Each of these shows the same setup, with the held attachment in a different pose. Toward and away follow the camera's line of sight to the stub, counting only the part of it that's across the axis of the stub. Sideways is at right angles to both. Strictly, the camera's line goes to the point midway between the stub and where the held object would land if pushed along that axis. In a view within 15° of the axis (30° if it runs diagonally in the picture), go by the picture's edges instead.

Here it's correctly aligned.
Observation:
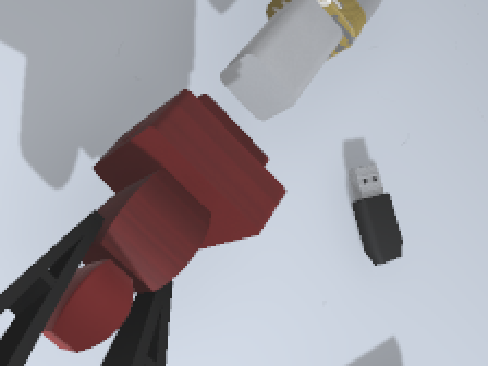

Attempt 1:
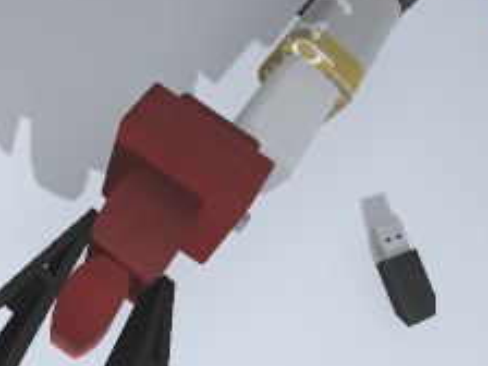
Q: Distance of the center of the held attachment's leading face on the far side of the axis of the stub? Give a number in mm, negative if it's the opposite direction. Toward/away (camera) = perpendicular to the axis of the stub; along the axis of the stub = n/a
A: -0.2
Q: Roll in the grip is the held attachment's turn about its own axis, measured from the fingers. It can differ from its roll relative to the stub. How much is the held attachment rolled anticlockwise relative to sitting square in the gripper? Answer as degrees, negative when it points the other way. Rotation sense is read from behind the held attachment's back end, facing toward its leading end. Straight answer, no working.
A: +18
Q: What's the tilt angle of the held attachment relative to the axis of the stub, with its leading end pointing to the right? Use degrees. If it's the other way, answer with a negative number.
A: -1

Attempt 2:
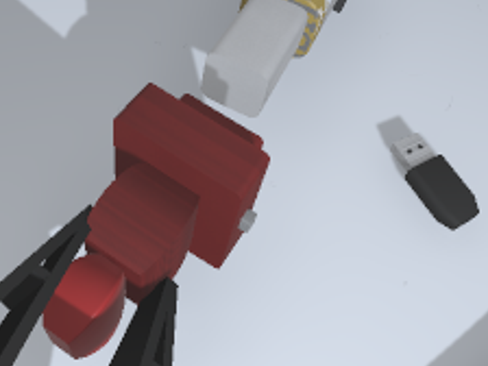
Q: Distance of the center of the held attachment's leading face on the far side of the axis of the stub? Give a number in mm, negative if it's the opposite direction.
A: -3.2
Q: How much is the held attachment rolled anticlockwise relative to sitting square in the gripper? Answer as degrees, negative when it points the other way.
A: +27
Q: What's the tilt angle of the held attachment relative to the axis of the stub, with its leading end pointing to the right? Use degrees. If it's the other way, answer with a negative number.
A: +6

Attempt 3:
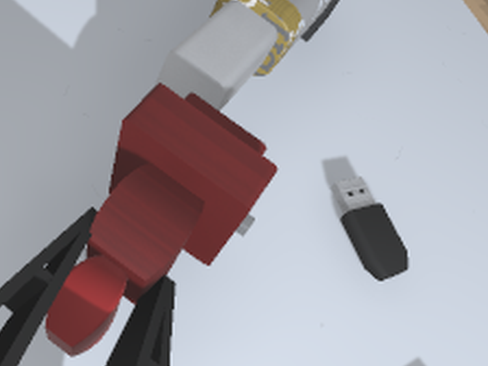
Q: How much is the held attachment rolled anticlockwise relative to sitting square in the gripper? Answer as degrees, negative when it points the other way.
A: +19

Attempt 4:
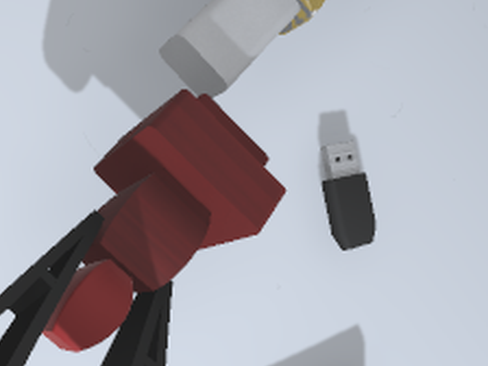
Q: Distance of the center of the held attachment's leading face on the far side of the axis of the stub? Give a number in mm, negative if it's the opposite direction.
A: +1.5
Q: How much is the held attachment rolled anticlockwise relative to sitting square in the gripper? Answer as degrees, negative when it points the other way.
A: +1
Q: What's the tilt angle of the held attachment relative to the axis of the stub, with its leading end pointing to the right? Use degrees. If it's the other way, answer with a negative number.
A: -1

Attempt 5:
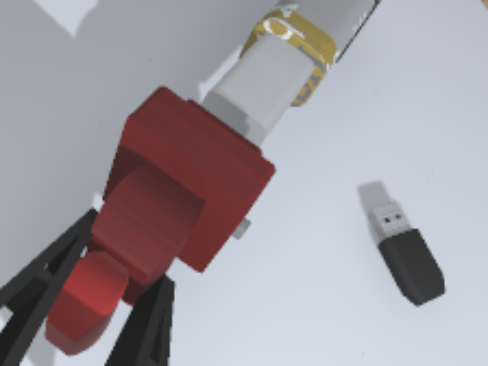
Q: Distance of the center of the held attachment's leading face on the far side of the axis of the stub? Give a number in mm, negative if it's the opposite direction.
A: +0.3
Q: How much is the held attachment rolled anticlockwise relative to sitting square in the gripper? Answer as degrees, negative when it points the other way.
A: +19
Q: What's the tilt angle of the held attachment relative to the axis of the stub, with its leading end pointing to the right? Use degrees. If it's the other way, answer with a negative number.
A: 0

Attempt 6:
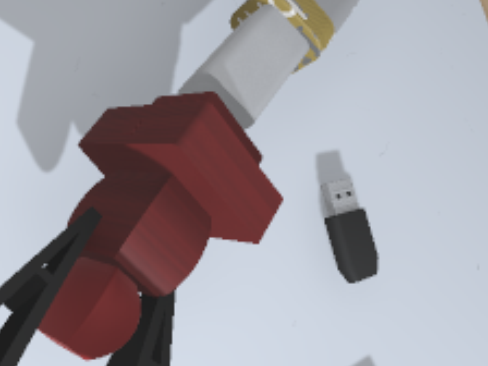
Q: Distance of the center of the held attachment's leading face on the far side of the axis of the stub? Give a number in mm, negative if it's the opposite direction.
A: -3.4
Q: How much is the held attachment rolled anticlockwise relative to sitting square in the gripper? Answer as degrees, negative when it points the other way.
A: -19
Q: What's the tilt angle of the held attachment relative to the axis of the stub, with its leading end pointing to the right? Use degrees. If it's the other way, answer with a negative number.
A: -3

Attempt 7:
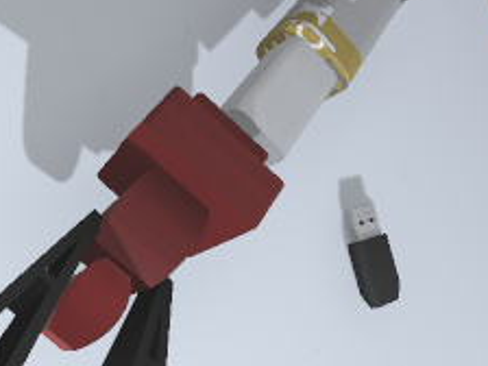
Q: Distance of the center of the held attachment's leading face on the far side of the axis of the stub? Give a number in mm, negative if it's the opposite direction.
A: -1.3
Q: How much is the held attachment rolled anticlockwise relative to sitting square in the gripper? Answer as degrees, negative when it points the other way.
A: +6
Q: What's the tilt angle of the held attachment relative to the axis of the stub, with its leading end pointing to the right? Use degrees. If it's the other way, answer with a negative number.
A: 0
